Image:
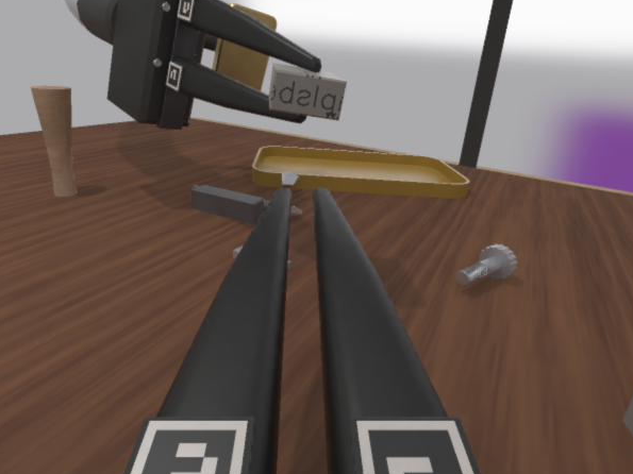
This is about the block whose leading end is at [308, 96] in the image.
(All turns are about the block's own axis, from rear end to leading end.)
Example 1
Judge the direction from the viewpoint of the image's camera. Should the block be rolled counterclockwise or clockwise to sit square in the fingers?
Clockwise
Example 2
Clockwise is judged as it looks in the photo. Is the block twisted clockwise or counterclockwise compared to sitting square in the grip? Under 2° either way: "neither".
Counterclockwise
